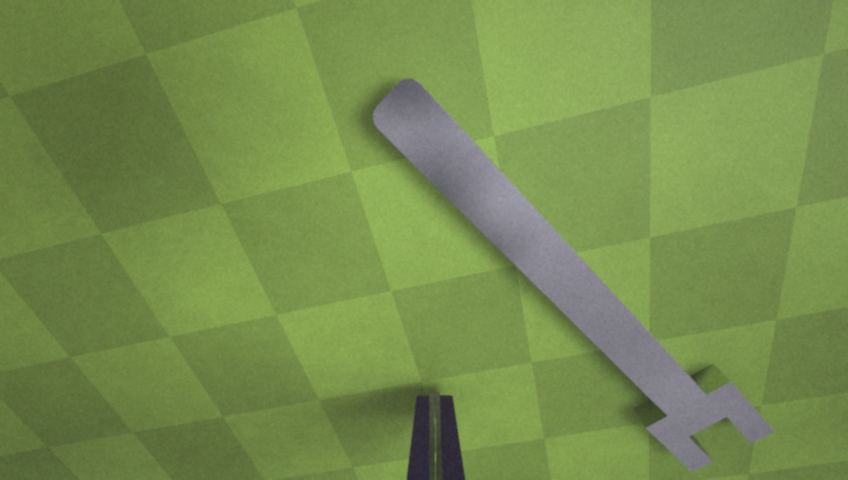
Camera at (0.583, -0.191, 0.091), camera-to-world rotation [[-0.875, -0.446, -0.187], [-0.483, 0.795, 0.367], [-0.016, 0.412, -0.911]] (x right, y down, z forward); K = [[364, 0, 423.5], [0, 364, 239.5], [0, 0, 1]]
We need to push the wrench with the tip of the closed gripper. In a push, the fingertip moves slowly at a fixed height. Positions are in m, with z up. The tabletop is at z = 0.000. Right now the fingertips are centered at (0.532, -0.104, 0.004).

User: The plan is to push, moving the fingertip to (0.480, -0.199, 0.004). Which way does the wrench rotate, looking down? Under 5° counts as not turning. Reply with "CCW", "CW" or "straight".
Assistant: CCW
